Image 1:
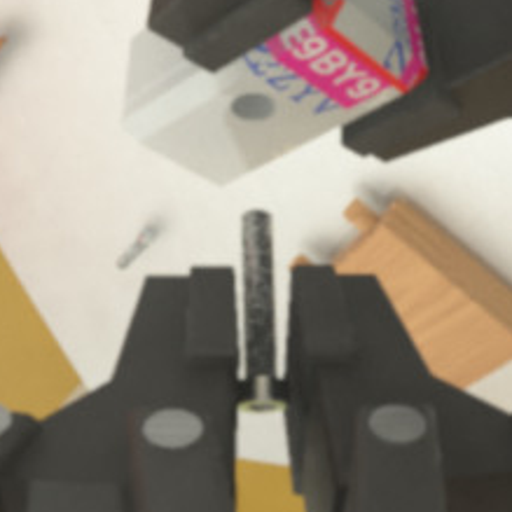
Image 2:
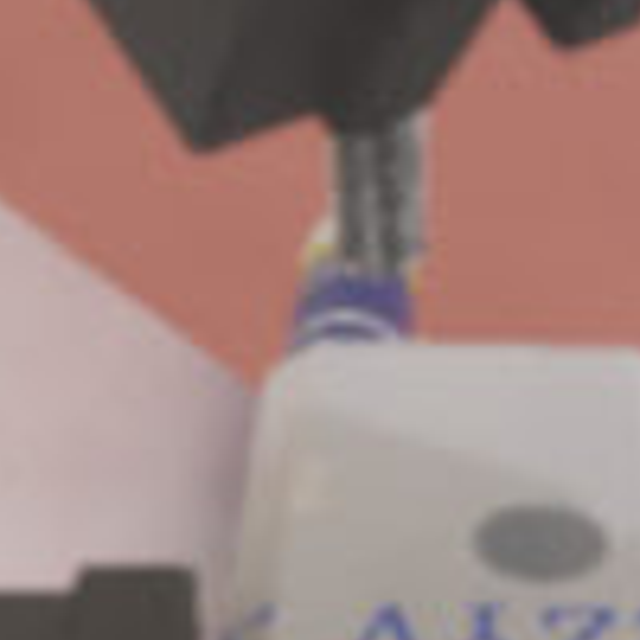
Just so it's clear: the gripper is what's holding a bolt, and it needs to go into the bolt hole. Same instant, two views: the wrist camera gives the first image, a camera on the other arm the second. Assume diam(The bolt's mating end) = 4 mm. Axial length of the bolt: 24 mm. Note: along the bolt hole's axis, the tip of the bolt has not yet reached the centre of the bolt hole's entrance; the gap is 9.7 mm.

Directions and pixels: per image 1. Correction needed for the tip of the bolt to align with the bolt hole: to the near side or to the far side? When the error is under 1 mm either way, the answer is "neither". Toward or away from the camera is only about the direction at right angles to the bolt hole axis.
near side

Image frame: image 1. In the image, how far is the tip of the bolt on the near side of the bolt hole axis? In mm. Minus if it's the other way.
-9.3
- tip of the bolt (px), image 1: [256, 215]
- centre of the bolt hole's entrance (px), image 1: [253, 107]
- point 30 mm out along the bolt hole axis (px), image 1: [255, 344]
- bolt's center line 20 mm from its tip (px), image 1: [260, 371]
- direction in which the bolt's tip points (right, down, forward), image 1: [0.01, -0.81, 0.59]
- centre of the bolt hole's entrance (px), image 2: [540, 542]
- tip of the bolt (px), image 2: [378, 256]
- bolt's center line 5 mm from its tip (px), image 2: [375, 145]
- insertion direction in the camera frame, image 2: [0.01, 0.91, 0.42]
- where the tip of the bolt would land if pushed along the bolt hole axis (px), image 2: [376, 455]
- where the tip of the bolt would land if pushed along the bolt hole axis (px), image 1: [255, 150]

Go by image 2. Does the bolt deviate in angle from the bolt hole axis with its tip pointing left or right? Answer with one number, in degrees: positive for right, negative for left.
2
